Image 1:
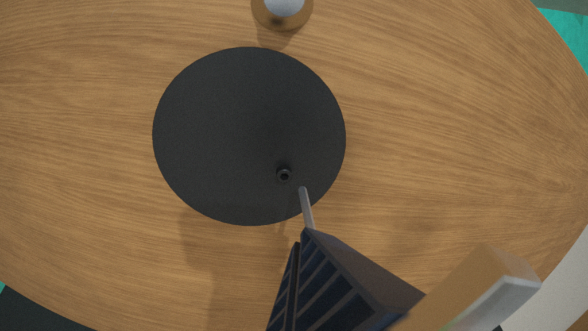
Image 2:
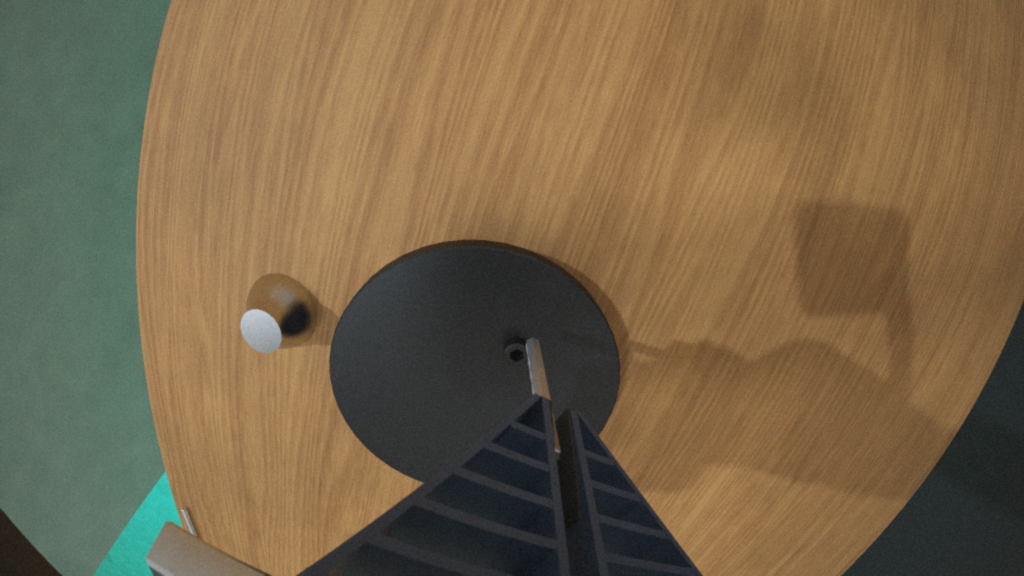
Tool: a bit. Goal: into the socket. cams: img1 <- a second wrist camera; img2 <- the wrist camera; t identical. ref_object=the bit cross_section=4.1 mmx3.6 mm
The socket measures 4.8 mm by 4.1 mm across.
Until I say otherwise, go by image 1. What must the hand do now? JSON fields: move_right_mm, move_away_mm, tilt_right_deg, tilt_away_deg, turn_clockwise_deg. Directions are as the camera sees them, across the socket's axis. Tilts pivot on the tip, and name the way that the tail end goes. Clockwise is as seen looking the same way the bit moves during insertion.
{"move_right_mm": -7.8, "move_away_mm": -4.4, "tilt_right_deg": 0, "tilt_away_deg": 0, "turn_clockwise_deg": -2}
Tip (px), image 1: [302, 188]
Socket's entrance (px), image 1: [284, 176]
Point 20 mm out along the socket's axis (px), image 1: [287, 201]
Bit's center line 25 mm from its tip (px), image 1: [309, 223]
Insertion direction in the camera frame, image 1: [-0.09, -0.49, 0.86]
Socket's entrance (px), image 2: [516, 355]
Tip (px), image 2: [532, 343]
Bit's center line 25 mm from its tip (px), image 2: [540, 392]
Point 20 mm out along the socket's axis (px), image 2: [520, 391]
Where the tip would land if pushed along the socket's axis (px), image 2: [530, 332]
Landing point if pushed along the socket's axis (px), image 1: [300, 181]
